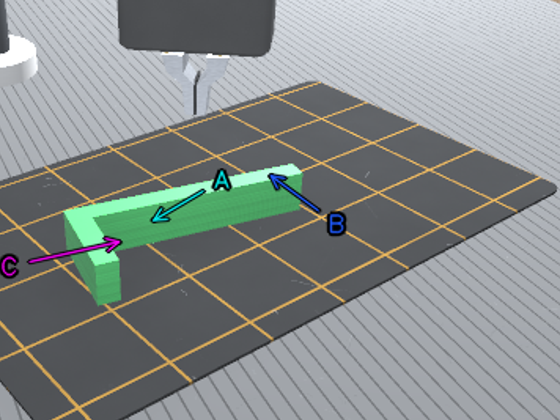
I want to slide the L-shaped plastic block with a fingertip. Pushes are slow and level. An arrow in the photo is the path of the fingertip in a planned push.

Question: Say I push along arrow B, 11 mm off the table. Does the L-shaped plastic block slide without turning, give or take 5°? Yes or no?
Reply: No
